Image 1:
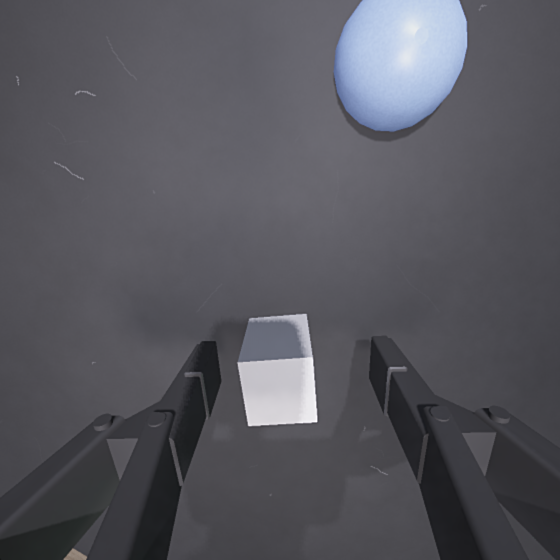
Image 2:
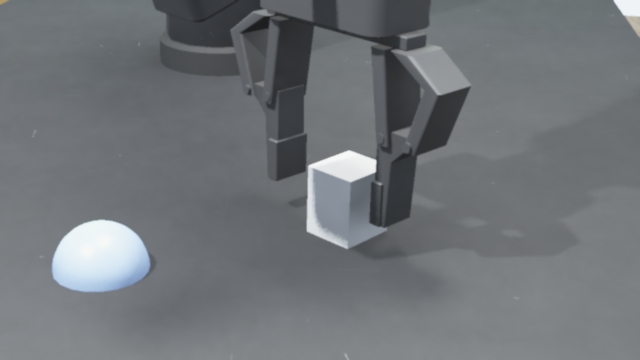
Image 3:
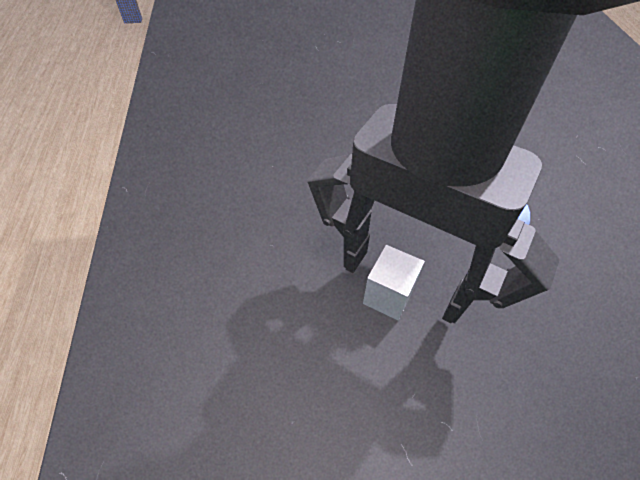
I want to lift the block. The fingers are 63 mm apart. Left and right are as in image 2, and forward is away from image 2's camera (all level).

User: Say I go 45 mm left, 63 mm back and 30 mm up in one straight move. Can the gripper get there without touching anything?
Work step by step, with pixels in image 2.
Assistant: Path of the gripper's tip: [335, 195] to [231, 188]
Height above the table: 18 mm to 47 mm
Nothing is in the way.
Answer: Yes
